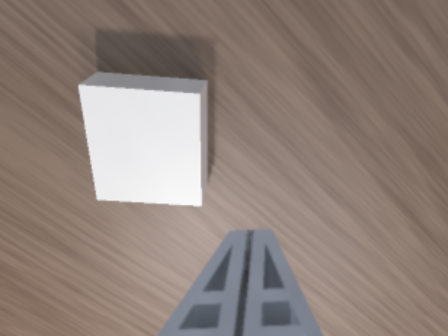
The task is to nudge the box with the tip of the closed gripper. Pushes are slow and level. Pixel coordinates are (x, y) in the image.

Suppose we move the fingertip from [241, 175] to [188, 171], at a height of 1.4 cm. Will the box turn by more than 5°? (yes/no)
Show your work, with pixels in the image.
In the image, it goes mostly left.
The center of mass is at [151, 141].
The push's line passes below the center of mass.
Pushing left, below the center of mass, turns it clockwise.
Answer: yes
